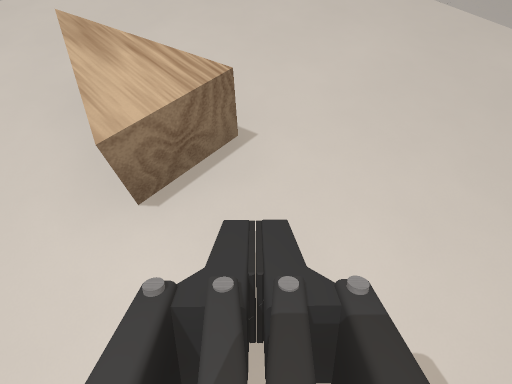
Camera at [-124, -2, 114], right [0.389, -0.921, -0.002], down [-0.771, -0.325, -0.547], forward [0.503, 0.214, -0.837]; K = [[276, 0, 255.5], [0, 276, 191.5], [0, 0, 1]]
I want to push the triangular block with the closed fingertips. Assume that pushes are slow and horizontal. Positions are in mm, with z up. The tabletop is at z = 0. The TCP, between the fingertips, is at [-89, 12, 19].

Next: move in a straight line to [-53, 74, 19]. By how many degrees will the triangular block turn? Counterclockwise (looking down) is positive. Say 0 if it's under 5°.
0
